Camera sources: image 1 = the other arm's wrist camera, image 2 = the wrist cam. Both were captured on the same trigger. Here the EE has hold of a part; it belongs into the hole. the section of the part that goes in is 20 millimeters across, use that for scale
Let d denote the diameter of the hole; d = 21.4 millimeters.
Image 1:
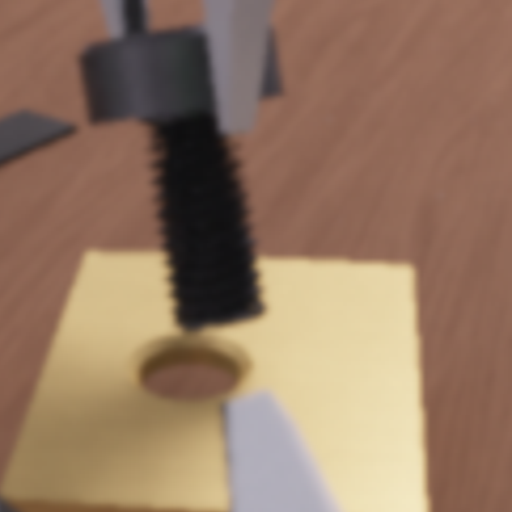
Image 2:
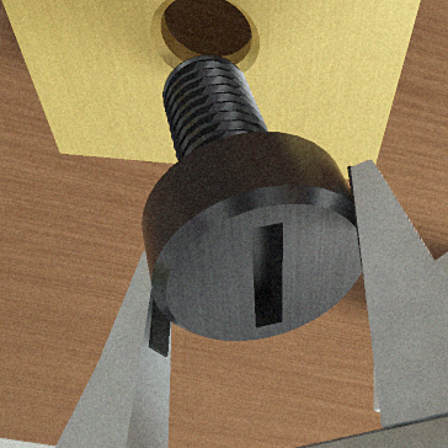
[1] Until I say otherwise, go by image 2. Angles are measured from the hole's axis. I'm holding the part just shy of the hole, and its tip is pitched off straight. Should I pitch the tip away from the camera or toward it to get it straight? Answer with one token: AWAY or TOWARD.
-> TOWARD

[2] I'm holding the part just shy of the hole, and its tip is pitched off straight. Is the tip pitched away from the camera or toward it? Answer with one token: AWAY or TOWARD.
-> AWAY

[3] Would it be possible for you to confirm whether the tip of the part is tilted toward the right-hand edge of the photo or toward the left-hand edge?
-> It is tilted toward the left-hand edge.

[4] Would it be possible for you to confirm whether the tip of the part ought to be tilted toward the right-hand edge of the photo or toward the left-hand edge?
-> It ought to be tilted toward the right-hand edge.

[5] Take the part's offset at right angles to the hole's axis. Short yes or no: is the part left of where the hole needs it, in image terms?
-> No

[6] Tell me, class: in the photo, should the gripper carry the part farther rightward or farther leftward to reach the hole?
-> It should carry it farther leftward.

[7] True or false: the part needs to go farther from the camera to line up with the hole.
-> False

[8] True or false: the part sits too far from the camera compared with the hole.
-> True

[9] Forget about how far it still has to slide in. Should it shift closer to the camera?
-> Yes
